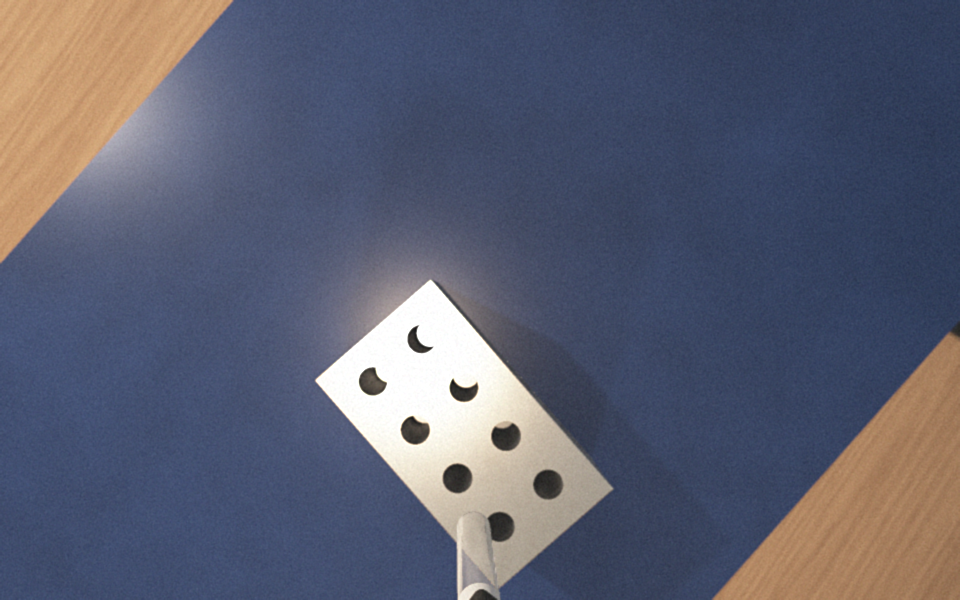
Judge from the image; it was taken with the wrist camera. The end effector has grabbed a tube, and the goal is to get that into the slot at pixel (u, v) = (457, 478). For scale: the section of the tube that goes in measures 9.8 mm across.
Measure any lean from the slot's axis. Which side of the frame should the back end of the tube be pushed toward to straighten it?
Left
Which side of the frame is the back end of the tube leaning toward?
Right
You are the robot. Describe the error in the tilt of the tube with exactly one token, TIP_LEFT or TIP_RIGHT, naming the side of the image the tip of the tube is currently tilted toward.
TIP_LEFT
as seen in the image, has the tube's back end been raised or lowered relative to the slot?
it's been lowered.
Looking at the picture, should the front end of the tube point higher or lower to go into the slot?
lower
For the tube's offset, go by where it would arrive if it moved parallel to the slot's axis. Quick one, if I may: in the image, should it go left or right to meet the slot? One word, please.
left
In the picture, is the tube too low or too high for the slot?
It's too low in the picture.
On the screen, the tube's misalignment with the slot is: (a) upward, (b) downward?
(b) downward
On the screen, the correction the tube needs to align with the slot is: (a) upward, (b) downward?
(a) upward
